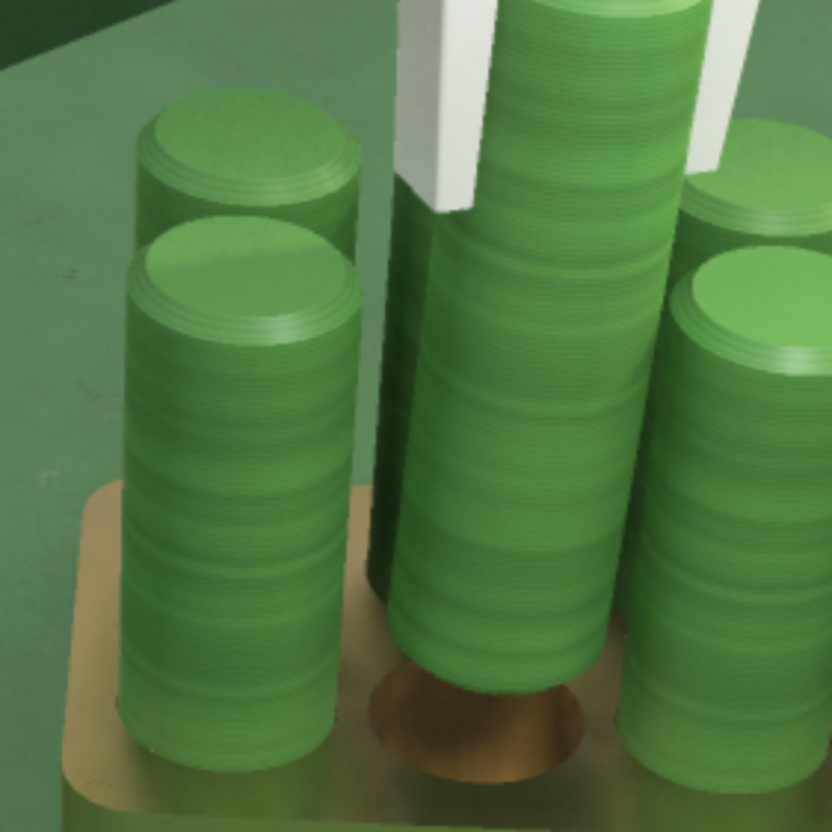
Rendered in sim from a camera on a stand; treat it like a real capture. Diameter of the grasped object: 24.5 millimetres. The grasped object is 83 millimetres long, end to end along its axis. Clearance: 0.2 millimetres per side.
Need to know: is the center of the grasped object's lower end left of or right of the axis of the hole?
right

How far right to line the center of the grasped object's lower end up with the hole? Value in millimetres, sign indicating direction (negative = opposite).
-1.1

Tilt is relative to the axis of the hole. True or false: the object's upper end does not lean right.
false

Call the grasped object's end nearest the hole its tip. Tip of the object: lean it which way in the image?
Right

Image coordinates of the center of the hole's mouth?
(476, 715)

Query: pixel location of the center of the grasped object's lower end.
(493, 640)

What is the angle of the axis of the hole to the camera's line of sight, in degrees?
54°

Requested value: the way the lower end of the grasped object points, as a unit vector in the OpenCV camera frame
[-0.12, 0.75, 0.66]

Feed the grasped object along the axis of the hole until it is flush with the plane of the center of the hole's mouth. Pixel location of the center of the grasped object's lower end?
(486, 713)

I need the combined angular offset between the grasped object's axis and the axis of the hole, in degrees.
2°
